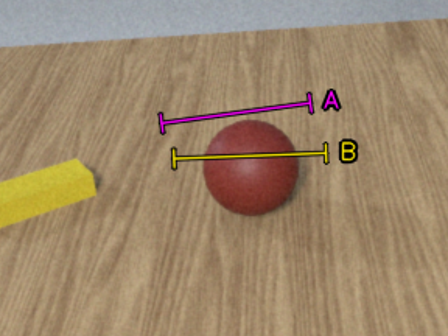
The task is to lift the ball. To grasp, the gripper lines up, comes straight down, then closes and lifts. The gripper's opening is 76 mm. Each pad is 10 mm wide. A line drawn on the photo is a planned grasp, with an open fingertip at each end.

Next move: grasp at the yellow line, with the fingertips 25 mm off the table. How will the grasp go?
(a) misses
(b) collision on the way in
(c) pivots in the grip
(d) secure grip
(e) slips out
d
